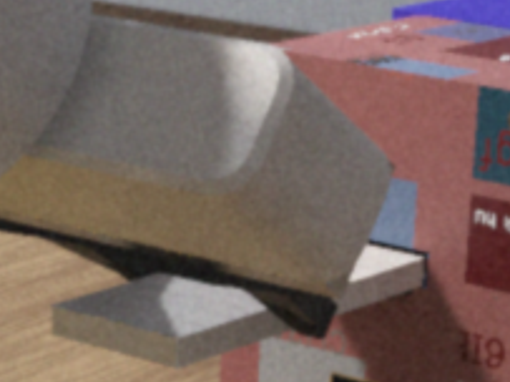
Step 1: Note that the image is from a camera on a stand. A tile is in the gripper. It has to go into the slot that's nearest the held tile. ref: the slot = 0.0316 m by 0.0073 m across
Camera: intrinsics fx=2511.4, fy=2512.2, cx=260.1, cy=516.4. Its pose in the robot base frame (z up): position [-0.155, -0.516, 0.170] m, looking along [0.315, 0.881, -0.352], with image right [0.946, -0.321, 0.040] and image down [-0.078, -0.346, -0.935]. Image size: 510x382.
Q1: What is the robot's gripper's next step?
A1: It's lined up and straight, so slide it straight in.
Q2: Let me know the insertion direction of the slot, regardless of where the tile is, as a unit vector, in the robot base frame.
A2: [0.83, 0.56, 0.00]
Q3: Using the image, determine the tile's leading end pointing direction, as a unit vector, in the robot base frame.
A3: [0.83, 0.56, 0.00]
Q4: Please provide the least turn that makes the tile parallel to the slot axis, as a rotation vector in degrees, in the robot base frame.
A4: [0, 0, 0]
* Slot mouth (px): (363,256)
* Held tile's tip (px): (362,257)
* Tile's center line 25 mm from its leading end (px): (290,280)
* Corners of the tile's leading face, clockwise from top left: (304,230), (424,257), (422,285), (303,257)
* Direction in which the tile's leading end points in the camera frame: [0.60, -0.26, 0.76]
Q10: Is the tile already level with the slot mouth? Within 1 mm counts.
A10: Yes
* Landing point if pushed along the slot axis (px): (363,257)
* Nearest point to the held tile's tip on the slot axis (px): (362,256)
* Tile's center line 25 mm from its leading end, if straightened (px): (290,280)
